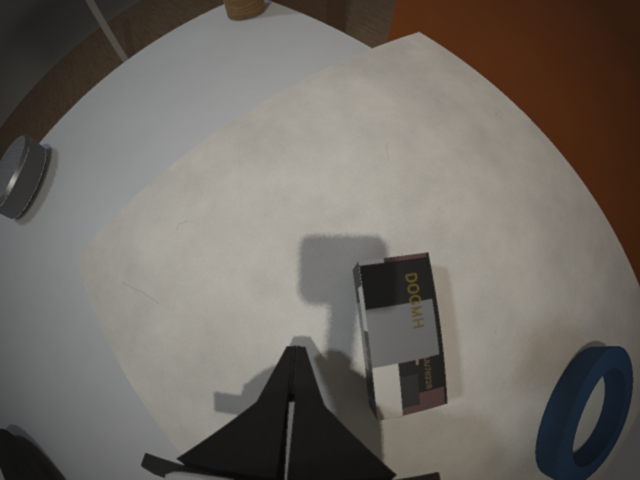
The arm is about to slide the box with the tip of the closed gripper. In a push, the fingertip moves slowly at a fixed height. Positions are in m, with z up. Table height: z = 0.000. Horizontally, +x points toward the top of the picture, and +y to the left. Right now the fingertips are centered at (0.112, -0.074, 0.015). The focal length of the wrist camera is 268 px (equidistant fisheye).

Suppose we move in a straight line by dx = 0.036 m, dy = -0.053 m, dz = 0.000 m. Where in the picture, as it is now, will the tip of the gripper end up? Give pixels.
(410, 269)

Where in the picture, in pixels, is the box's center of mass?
(399, 335)

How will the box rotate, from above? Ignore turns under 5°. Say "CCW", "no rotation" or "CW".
CW

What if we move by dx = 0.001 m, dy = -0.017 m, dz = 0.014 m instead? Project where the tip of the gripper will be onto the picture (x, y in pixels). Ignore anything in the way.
(337, 352)
